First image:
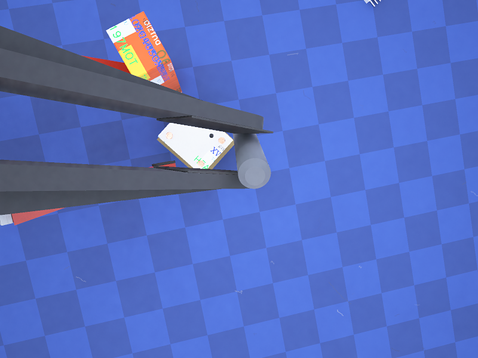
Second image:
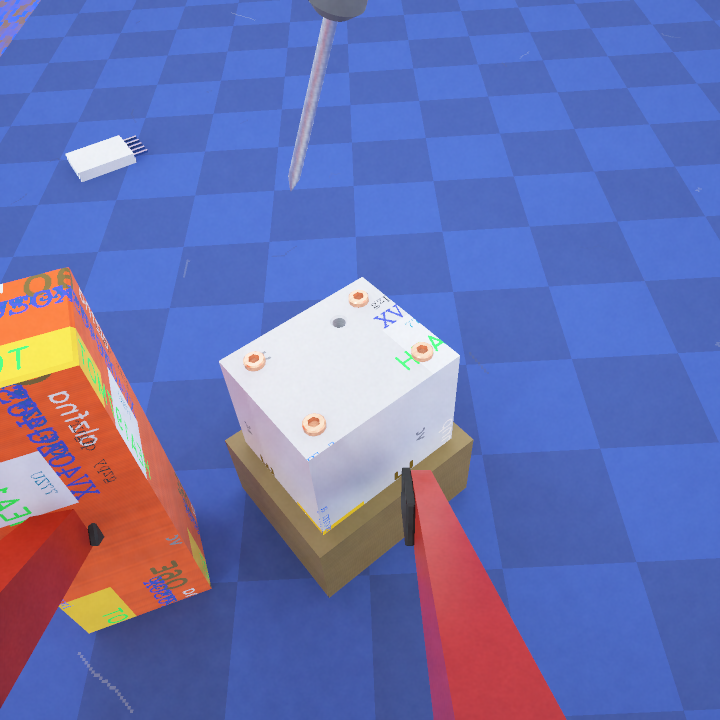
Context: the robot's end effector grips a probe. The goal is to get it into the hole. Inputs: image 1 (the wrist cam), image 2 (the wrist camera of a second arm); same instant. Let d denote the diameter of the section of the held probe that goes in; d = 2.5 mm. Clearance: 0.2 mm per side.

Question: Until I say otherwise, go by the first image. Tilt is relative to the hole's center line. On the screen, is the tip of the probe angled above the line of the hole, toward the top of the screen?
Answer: Yes
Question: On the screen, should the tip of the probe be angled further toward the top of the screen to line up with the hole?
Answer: No
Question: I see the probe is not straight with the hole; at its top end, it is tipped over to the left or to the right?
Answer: It is tipped to the left.
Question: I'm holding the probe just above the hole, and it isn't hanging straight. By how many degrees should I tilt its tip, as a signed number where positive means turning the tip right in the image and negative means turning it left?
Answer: -3°
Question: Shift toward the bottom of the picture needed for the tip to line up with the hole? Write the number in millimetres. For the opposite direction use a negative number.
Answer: +12
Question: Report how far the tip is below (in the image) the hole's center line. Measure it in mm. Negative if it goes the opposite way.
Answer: -12
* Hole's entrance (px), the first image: [211, 135]
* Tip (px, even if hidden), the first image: [238, 114]
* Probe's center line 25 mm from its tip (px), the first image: [241, 122]
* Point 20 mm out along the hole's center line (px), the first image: [212, 133]
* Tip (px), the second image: [290, 190]
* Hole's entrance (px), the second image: [338, 321]
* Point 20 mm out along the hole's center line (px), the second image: [331, 250]
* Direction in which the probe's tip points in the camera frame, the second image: [-0.26, 0.55, 0.80]
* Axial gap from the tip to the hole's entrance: 22 mm
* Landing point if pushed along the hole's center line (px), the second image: [302, 267]
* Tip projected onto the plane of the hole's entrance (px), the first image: [235, 118]
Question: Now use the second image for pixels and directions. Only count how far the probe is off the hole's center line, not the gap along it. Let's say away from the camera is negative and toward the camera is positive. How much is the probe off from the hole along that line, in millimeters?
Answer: -19 mm
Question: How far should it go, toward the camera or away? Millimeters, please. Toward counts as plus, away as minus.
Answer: +19 mm
